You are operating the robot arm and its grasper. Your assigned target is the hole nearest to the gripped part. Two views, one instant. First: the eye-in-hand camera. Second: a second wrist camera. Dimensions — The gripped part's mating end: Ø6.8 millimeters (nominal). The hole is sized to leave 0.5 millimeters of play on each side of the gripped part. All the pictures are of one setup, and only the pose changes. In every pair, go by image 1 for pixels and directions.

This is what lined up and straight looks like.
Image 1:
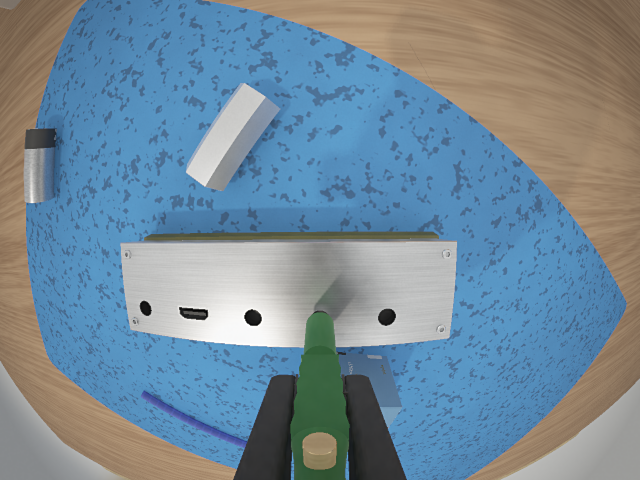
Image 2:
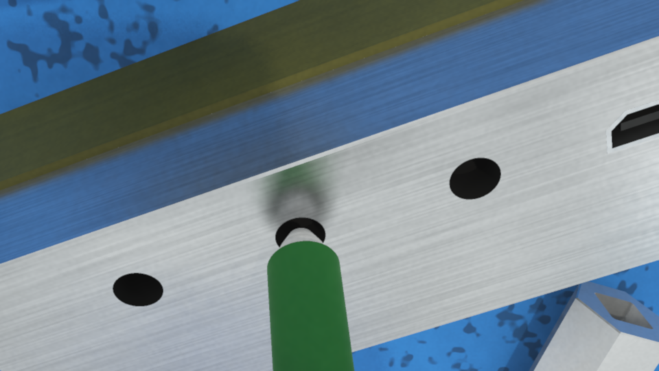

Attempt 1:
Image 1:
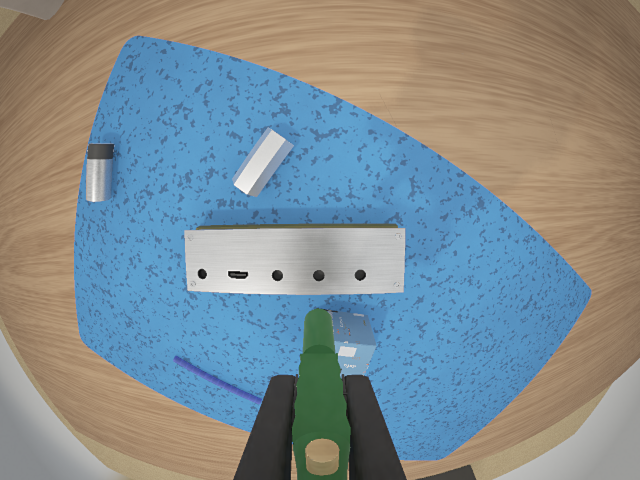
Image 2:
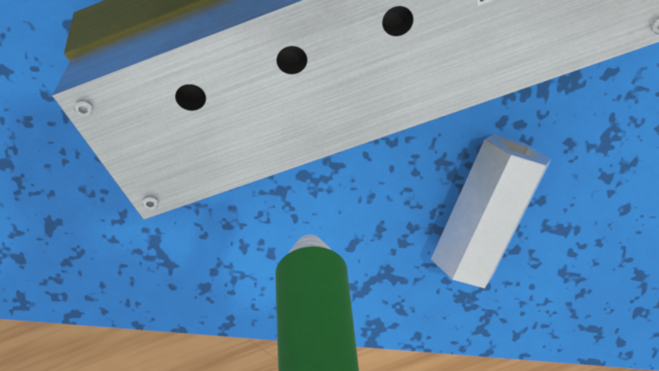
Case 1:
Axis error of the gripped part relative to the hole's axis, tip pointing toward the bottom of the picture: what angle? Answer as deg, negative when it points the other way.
-2
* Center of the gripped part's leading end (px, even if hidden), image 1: (318, 315)
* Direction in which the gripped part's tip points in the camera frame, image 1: [-0.02, -0.09, 1.00]
